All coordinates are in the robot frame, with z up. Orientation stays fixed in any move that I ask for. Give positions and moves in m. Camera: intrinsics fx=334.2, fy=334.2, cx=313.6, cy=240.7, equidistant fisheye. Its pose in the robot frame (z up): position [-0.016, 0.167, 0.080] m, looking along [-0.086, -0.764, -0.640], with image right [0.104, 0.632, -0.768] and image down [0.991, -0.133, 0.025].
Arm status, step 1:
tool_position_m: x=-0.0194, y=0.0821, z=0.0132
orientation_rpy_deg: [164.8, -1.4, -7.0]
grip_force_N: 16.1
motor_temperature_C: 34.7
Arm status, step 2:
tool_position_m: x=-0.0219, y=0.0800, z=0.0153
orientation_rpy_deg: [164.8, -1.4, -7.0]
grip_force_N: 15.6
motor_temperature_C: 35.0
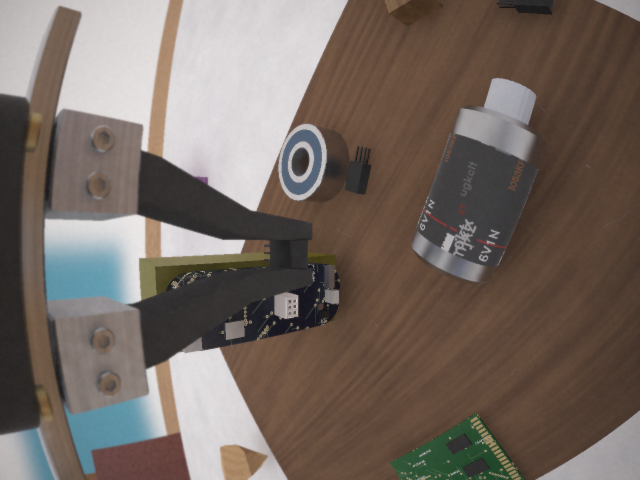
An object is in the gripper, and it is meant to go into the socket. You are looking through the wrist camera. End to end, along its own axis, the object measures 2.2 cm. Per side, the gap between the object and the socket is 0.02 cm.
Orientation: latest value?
[164.8, -1.4, -7.0]
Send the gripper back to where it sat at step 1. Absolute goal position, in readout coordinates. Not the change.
x=-0.0194, y=0.0821, z=0.0132
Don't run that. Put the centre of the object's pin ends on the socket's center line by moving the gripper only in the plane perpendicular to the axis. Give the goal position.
x=0.0017, y=0.0759, z=-0.0015
